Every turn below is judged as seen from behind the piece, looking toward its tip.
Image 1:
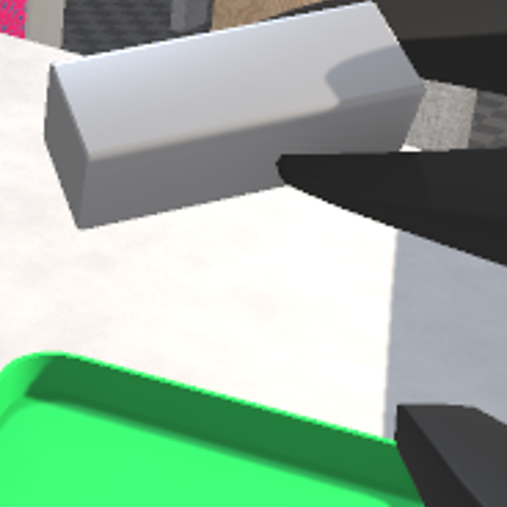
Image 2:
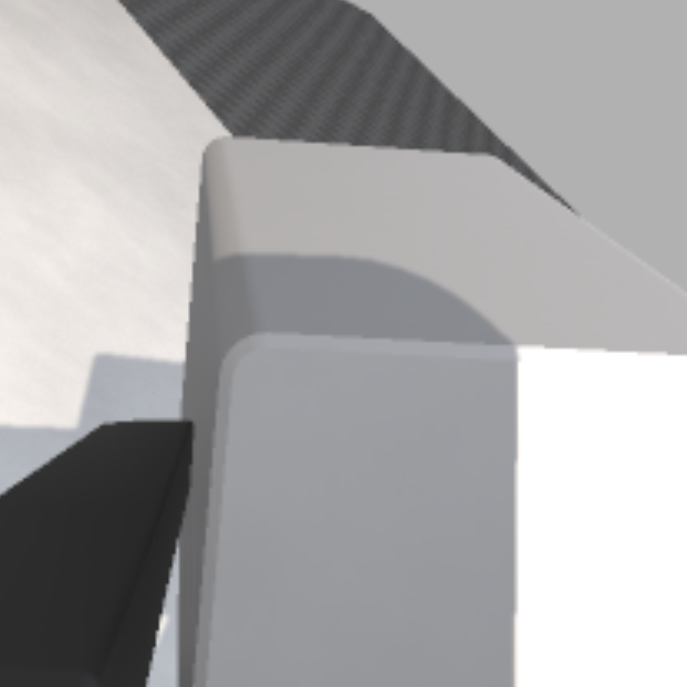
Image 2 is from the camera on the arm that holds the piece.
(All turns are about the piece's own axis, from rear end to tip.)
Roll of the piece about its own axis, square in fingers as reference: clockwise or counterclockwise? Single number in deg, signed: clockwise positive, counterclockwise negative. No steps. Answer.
5
